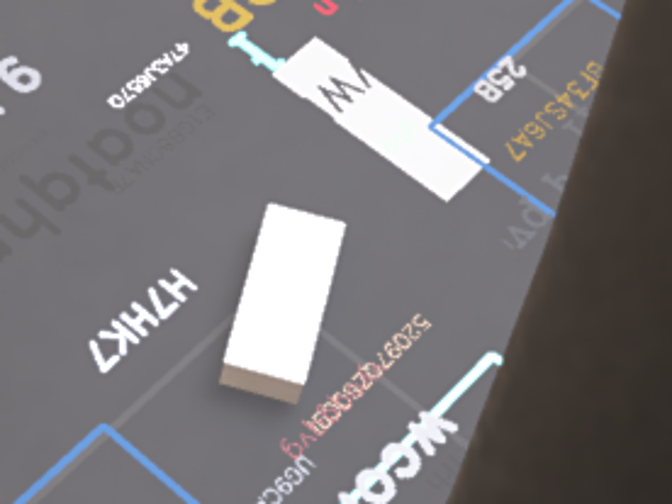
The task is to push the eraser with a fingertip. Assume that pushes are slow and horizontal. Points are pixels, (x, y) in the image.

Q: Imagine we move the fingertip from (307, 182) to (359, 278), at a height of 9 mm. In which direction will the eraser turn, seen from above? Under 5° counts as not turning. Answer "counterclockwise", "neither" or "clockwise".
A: clockwise
